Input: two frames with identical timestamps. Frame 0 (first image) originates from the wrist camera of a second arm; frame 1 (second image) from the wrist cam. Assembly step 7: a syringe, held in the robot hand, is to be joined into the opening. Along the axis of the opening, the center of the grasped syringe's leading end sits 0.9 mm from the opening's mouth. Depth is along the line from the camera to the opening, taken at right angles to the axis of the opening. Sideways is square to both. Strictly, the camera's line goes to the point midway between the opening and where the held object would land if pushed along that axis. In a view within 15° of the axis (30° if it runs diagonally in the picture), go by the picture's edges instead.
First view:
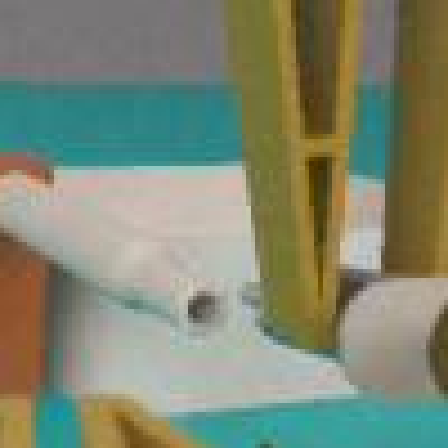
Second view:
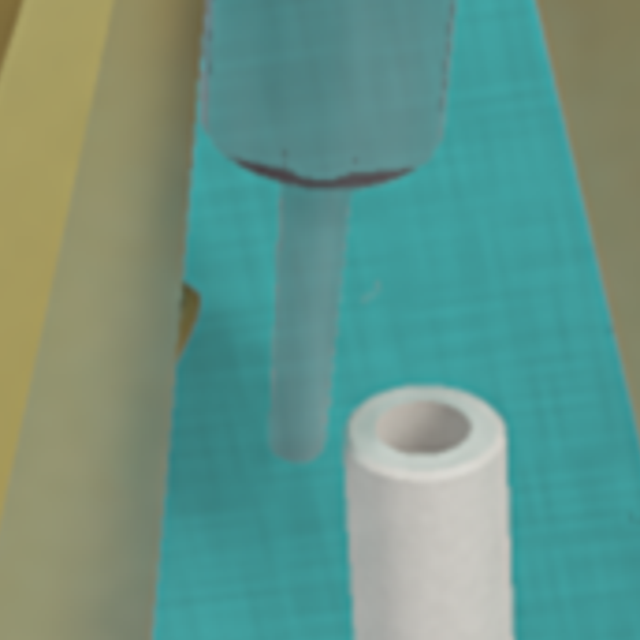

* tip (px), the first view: [247, 292]
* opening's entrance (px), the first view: [203, 309]
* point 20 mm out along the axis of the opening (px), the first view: [250, 335]
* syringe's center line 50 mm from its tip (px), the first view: [352, 316]
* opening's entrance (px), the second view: [423, 427]
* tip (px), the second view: [296, 442]
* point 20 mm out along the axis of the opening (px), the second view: [409, 143]
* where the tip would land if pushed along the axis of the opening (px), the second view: [297, 454]
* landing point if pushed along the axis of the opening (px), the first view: [245, 291]
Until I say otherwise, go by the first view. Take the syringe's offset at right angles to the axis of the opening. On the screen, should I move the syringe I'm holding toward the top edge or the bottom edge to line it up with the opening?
bottom
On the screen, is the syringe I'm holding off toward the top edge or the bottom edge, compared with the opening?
top
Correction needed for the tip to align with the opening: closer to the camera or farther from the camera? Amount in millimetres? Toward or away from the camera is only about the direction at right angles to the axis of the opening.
closer, 5.8 mm
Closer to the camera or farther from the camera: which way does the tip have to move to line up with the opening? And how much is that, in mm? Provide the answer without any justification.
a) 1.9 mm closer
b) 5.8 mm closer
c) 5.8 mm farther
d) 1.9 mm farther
b
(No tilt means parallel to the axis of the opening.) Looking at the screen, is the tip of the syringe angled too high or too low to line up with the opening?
Too low
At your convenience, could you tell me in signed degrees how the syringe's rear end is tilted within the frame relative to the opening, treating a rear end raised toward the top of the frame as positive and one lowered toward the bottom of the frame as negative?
+4°
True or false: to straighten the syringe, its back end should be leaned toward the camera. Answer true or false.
false
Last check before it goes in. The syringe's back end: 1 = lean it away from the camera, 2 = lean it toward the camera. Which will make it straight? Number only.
1
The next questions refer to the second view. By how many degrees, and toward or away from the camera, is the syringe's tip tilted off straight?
9 degrees, away from the camera.
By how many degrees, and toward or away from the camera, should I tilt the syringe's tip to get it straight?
9 degrees, toward the camera.
